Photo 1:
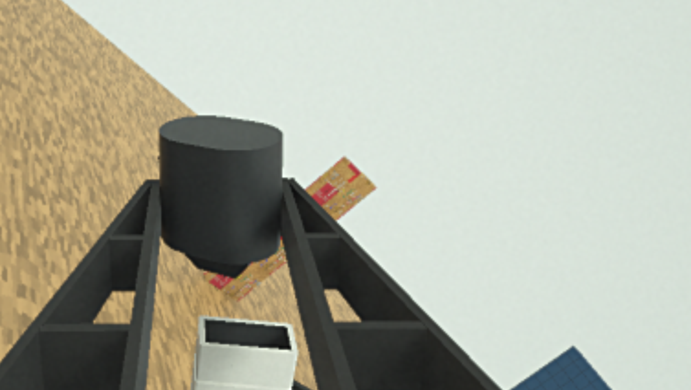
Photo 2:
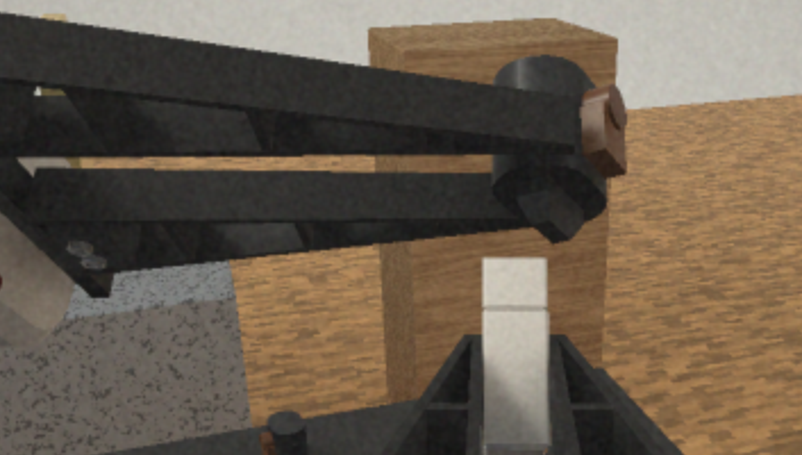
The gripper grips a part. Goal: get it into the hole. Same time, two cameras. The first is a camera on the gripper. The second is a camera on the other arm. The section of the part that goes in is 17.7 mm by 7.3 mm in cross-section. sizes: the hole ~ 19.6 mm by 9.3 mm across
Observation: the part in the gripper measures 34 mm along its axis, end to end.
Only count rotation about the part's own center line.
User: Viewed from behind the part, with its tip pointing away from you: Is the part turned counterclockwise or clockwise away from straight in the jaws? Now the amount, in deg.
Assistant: Clockwise, 29.4 deg

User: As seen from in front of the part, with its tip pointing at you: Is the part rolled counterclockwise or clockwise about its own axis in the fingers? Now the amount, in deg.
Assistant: Counterclockwise, 29.4 deg
